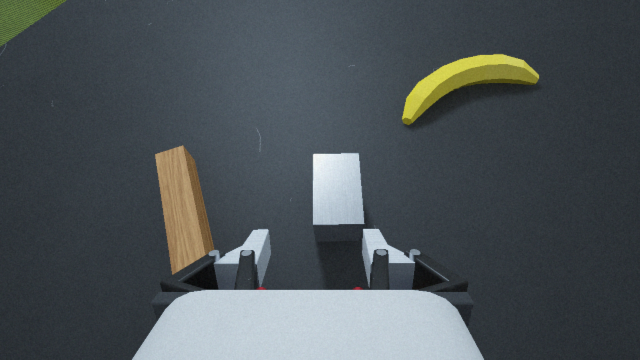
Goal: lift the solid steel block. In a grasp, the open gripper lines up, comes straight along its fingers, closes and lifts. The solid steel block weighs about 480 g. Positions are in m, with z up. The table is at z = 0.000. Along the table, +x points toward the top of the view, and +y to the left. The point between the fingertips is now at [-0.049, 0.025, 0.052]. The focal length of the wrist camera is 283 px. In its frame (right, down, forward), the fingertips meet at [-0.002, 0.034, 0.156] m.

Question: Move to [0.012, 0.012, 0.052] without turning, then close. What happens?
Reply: The fingers miss it, and close on air.

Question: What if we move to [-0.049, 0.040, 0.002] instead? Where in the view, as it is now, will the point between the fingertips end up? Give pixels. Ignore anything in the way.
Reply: [298, 262]

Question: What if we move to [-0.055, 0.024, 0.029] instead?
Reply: [319, 260]

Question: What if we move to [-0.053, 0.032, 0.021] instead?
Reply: [307, 261]

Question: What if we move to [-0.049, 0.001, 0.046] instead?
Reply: [358, 244]
